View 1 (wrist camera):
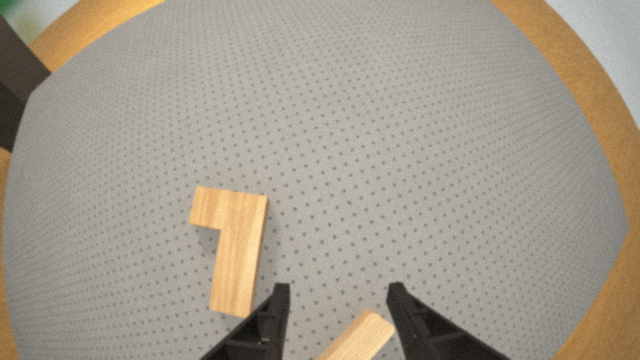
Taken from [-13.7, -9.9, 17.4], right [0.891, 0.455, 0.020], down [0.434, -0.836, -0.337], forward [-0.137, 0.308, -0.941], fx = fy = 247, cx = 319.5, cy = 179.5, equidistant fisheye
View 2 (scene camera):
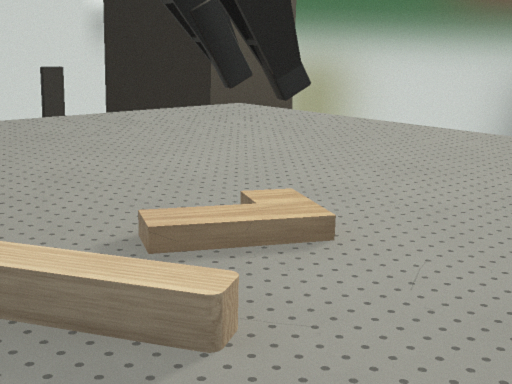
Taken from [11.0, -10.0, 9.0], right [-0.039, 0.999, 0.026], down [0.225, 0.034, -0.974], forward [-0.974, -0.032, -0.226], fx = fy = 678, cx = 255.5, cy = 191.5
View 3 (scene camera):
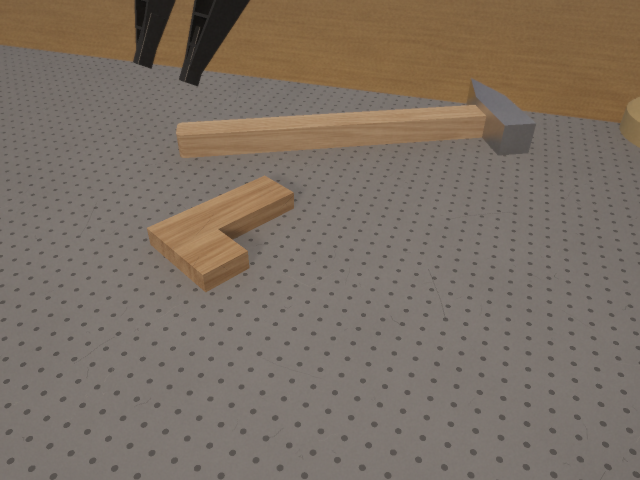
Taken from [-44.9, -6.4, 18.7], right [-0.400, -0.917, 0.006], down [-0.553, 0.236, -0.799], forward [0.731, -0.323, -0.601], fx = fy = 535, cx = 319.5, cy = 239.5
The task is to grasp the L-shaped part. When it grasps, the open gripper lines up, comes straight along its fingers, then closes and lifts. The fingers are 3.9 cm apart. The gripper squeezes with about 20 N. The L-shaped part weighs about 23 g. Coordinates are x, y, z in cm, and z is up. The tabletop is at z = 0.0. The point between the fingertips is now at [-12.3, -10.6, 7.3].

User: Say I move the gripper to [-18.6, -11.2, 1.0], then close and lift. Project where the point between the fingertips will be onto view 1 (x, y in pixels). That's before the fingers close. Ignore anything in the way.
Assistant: [241, 245]

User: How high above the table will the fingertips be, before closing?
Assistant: 1.0 cm

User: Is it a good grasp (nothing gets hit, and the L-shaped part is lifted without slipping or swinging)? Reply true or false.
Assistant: true
